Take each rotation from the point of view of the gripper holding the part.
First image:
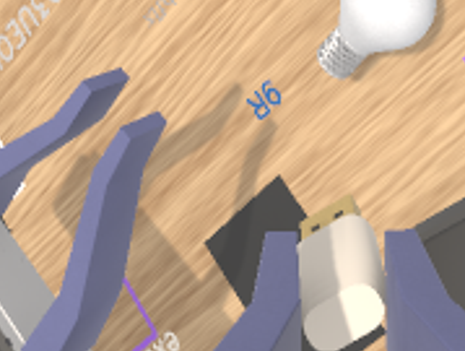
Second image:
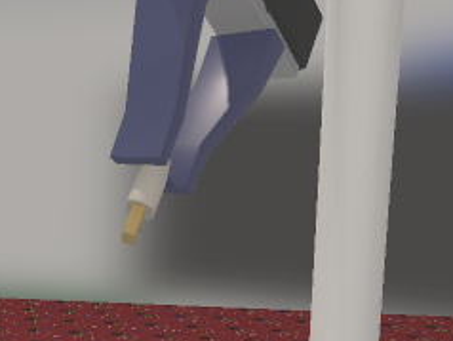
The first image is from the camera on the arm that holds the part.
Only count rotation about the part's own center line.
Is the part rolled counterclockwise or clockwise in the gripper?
Counterclockwise
